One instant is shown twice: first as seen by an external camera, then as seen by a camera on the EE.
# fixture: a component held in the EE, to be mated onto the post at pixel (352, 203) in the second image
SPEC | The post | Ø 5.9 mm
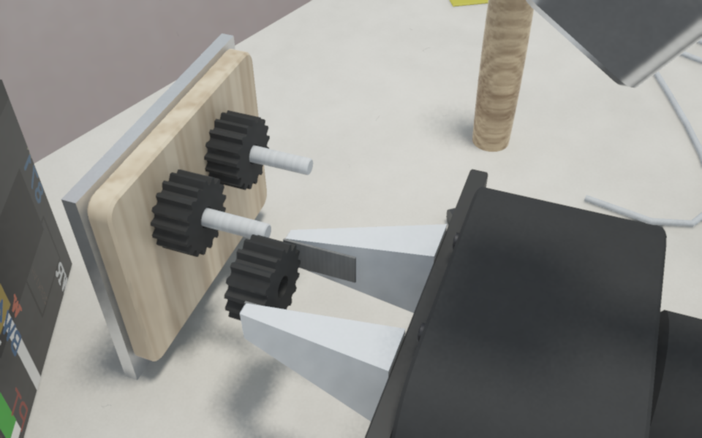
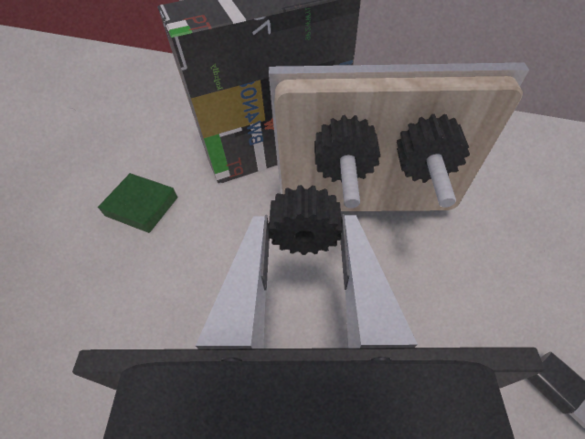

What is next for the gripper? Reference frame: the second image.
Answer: Shift the component 17 mm right and 1 mm closer to the camera. Then push it straight on.
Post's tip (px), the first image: [267, 233]
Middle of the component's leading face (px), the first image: [245, 276]
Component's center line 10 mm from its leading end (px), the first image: [275, 284]
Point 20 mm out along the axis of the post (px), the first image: [327, 248]
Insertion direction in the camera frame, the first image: [-0.94, -0.23, 0.25]
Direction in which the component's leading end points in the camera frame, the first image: [-0.94, -0.24, 0.26]
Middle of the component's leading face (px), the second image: [305, 208]
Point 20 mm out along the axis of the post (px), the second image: [357, 250]
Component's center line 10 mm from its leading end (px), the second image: [305, 230]
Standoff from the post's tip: 0 mm
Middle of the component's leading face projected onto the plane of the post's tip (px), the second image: [305, 207]
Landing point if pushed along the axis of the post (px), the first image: [244, 276]
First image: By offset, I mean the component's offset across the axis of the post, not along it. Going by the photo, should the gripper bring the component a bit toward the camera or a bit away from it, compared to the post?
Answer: A bit away from the camera, 9 mm.
